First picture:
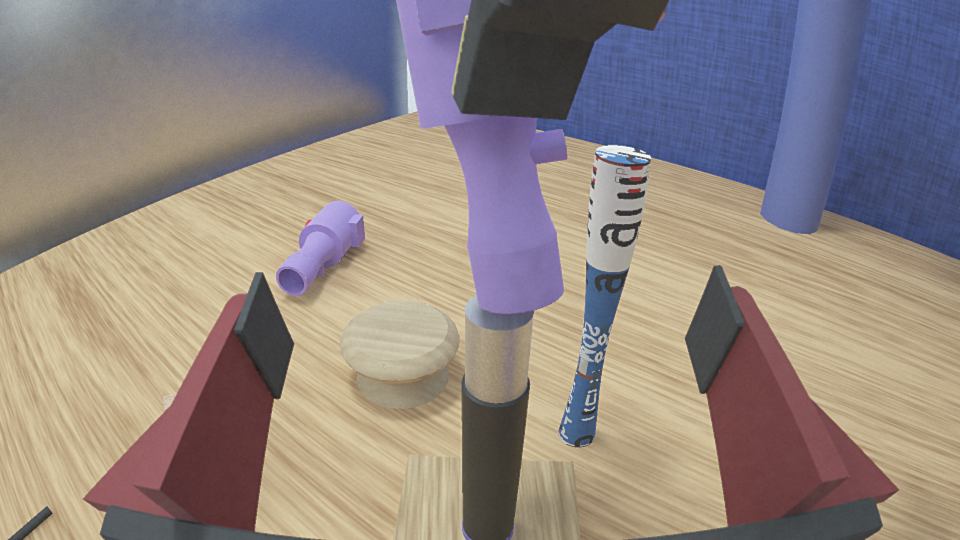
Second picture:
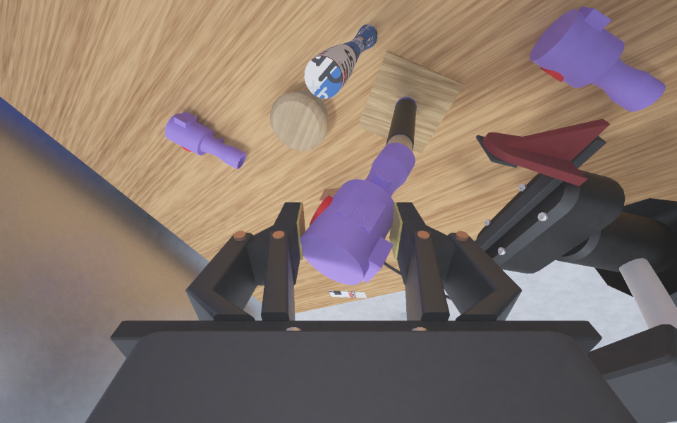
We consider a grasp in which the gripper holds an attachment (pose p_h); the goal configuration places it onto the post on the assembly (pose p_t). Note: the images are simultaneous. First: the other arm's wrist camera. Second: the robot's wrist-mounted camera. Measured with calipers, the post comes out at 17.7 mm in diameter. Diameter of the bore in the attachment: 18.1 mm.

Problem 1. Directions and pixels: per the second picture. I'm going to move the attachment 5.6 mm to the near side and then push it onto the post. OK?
Not yet. That move goes the wrong way. Swing the attachment's rear end 15° right and 7° to the near side, pivoting on its leading end. Move the attachment 5.6 mm to the far side. Then push it straight on.
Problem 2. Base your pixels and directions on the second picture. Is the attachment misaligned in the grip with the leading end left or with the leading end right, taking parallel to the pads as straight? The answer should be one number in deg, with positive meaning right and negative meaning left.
29
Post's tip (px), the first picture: (499, 309)
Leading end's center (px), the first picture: (521, 296)
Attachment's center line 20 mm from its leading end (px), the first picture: (508, 220)
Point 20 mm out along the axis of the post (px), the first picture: (502, 240)
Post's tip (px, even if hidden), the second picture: (396, 163)
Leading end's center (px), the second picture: (398, 158)
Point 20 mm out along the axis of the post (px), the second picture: (394, 180)
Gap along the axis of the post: 3.3 mm
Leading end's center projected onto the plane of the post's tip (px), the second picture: (398, 155)
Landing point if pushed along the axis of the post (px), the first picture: (520, 307)
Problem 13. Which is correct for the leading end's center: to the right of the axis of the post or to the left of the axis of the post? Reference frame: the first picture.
Right
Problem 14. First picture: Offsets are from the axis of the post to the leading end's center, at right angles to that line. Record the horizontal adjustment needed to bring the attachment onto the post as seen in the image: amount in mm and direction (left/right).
5.3 mm left
